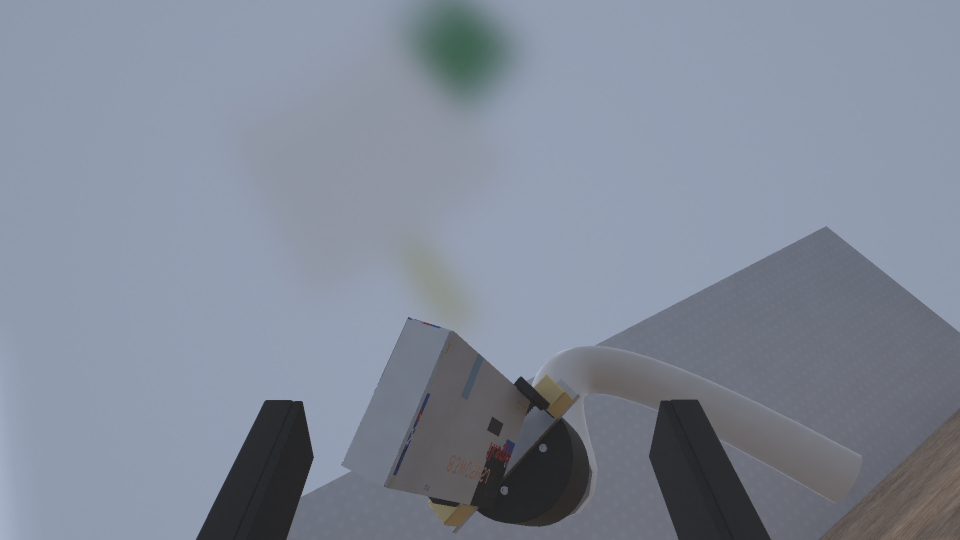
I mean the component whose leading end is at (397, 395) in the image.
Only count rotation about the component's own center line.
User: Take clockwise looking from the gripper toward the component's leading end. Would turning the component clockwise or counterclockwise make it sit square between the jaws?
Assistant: counterclockwise
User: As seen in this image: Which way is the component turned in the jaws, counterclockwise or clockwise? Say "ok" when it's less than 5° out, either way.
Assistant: counterclockwise
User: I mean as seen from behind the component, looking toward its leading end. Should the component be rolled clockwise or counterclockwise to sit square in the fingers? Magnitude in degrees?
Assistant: counterclockwise, 24°
